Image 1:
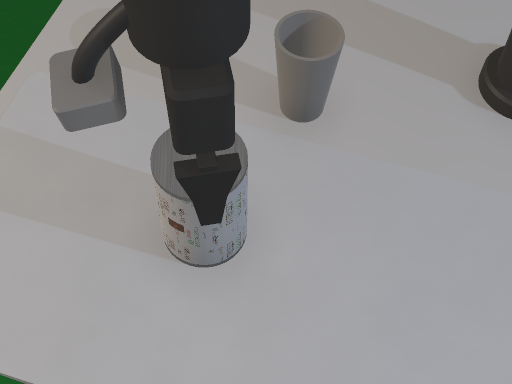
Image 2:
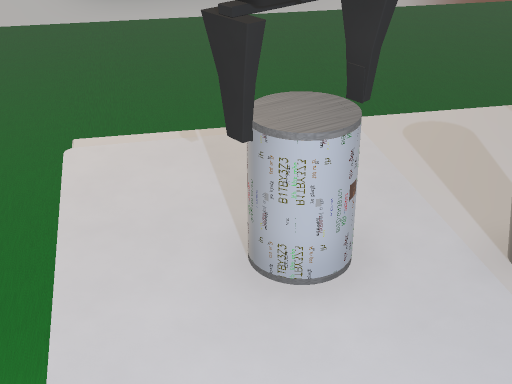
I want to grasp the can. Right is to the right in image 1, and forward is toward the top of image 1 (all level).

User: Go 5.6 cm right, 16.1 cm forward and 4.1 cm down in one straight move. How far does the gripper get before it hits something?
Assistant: About 1.5 cm
